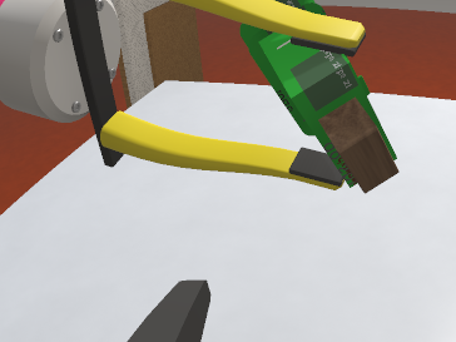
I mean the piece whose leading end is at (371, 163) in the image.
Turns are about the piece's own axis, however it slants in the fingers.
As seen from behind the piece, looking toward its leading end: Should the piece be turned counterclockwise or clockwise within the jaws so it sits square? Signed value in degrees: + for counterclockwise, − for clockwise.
27
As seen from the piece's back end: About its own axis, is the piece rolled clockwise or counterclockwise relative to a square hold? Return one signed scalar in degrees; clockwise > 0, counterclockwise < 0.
27
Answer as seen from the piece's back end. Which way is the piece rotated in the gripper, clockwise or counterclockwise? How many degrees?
27° clockwise
